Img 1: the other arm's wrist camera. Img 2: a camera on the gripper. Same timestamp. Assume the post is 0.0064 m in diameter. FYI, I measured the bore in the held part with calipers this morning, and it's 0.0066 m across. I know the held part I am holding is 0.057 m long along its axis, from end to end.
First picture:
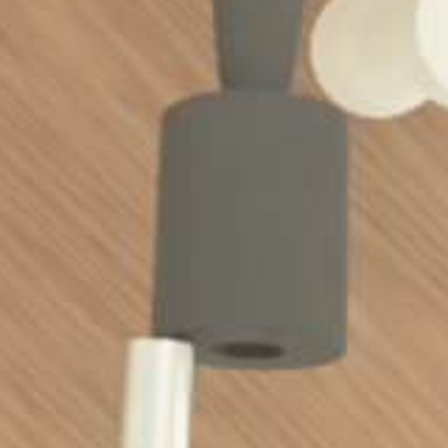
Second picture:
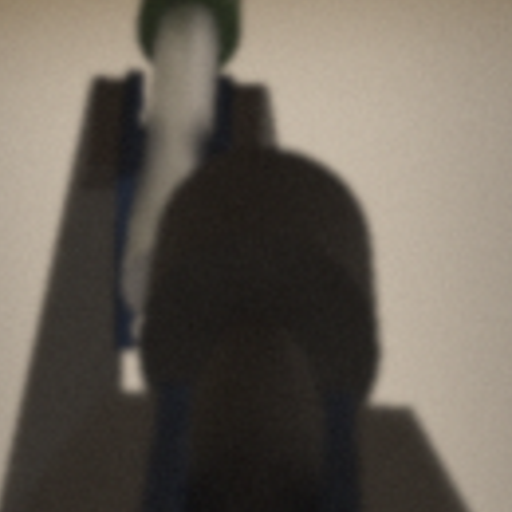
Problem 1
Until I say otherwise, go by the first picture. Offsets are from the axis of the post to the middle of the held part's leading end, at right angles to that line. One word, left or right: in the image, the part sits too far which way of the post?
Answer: right

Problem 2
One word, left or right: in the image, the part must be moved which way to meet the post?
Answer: left

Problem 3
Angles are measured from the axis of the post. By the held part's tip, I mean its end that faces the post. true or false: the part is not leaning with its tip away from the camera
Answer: true

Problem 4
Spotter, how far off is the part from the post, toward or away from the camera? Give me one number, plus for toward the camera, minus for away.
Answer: -3.8 mm

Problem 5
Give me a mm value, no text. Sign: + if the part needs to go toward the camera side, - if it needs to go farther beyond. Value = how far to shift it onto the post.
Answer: 3.8
